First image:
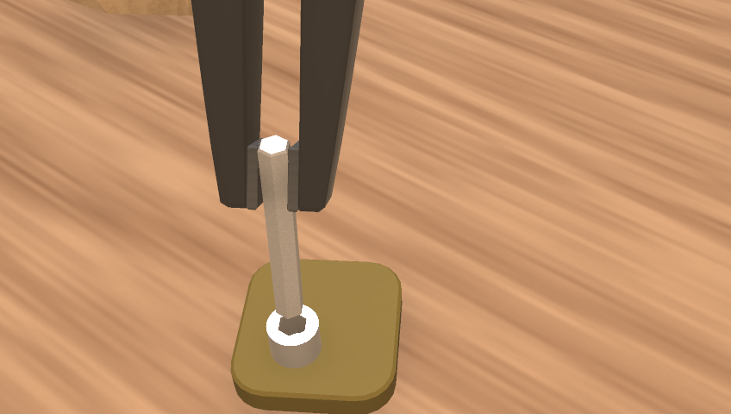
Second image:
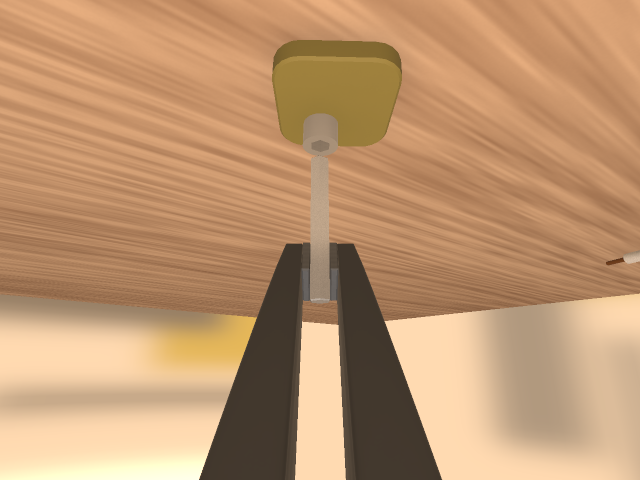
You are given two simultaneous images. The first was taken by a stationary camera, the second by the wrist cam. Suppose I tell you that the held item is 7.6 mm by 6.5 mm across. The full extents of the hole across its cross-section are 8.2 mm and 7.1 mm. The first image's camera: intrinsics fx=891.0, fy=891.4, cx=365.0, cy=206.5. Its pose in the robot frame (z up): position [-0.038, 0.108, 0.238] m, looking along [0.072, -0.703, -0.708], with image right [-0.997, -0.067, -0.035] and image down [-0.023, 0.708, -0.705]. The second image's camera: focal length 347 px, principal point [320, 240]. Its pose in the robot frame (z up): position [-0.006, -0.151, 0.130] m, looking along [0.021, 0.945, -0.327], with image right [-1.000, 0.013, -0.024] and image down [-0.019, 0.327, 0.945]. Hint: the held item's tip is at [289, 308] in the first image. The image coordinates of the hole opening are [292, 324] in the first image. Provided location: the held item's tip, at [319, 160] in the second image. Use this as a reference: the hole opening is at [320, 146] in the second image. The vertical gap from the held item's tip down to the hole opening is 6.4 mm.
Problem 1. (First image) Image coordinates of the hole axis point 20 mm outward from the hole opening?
[284, 274]
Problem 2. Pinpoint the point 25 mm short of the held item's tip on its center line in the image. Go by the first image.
[283, 241]
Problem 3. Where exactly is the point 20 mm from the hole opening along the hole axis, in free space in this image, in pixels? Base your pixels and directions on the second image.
[318, 191]
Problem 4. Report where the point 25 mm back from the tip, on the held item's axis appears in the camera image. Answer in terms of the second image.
[319, 219]
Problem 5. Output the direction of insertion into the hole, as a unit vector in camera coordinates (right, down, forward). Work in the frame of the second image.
[0.02, -0.94, 0.33]
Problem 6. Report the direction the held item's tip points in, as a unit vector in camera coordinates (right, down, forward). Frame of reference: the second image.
[0.00, -0.94, 0.35]
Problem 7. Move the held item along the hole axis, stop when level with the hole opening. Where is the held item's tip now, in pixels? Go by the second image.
[320, 146]
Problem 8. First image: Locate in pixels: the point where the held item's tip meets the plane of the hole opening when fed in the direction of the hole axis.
[292, 324]
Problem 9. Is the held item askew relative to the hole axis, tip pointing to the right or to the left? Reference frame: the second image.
left
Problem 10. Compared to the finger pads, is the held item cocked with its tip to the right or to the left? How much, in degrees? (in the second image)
0.0°
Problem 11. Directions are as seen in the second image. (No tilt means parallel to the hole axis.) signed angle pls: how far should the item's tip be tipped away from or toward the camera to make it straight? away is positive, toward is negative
-1.7°
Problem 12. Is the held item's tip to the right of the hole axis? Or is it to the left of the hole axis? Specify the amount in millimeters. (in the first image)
0 mm
